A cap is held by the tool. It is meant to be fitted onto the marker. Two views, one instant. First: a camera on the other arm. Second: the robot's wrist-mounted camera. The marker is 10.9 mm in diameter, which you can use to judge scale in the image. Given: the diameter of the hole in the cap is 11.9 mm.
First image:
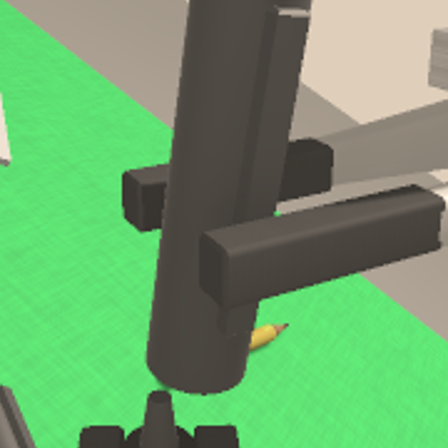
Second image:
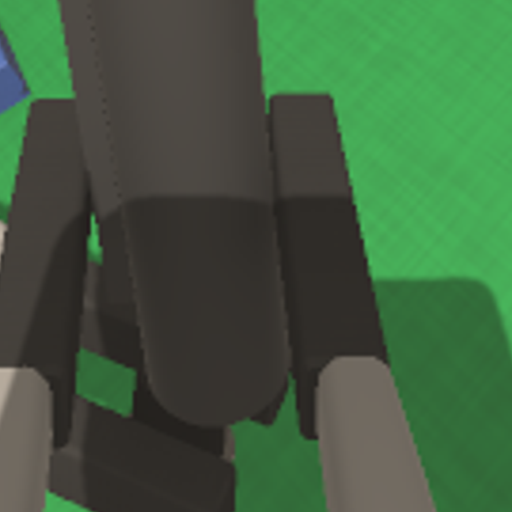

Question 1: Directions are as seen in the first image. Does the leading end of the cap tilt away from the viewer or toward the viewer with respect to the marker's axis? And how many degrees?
7 degrees away
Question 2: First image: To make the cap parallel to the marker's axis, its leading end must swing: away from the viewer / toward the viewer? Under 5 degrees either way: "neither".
toward
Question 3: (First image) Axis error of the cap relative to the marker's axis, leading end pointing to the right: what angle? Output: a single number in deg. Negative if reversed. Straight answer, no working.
-6
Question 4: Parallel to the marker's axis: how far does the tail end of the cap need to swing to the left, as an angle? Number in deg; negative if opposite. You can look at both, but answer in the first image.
+6
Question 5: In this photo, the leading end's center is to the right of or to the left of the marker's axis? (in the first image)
right
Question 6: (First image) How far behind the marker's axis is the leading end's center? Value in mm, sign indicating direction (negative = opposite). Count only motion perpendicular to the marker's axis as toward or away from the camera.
+6.3
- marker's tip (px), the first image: (159, 396)
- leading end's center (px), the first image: (195, 363)
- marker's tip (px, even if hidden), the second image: (184, 312)
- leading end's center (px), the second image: (218, 360)
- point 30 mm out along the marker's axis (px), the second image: (198, 77)
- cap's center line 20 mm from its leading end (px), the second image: (199, 208)
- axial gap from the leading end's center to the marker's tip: 1.5 mm
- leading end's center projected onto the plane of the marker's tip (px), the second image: (217, 371)
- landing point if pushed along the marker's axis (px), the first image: (195, 372)
